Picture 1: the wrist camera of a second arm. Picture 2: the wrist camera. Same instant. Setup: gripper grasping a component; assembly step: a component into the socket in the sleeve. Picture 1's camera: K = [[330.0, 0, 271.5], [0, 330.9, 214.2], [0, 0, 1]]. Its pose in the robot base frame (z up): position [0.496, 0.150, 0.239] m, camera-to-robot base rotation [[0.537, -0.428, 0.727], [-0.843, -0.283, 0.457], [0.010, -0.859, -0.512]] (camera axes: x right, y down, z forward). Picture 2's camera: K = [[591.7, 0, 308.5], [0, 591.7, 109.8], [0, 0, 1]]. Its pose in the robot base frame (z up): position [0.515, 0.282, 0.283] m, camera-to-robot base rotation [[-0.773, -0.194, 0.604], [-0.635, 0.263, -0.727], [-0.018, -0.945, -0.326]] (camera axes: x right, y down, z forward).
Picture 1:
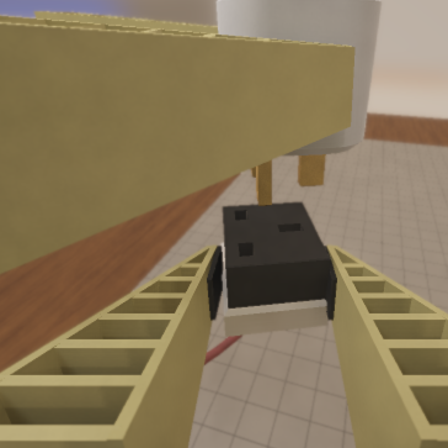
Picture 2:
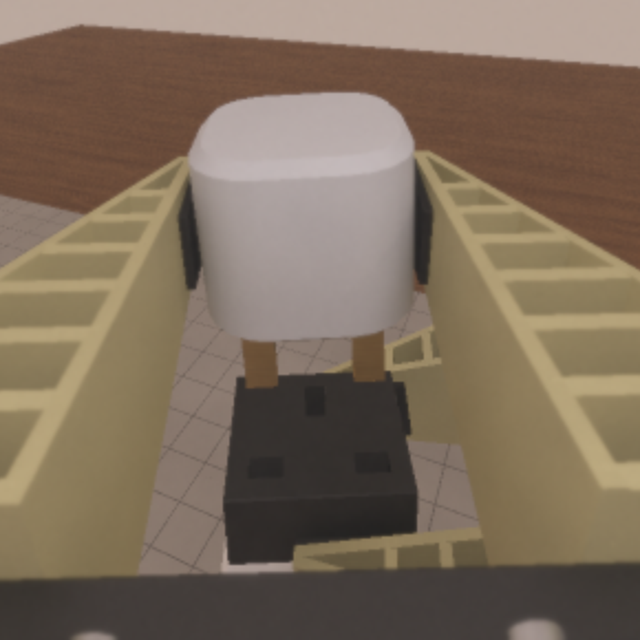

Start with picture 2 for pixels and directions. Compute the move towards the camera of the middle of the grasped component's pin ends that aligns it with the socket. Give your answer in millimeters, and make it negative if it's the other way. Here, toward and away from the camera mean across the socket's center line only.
5.9
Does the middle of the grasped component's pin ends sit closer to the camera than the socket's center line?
no
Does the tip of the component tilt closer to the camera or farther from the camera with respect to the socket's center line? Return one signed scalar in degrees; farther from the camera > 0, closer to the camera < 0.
0.9
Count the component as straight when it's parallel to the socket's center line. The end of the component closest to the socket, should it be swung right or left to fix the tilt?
It should be swung left.
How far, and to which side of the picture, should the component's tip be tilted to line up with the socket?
1.9° to the left
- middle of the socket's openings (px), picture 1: (270, 228)
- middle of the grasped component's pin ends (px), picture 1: (288, 185)
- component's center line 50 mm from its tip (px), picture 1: (293, 10)
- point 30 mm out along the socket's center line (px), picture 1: (271, 148)
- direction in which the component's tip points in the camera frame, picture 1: [0.00, 0.88, 0.48]
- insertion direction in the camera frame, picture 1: [-0.02, 0.86, 0.51]
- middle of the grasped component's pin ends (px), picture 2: (314, 346)
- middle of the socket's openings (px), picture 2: (317, 427)
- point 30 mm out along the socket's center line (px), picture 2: (314, 313)
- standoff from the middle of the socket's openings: 16.8 mm
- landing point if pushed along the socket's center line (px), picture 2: (315, 406)
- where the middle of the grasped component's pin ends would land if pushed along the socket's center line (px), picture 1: (286, 227)
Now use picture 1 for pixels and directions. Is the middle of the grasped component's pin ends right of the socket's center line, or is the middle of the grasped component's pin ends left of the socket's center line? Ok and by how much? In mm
right, 5.8 mm
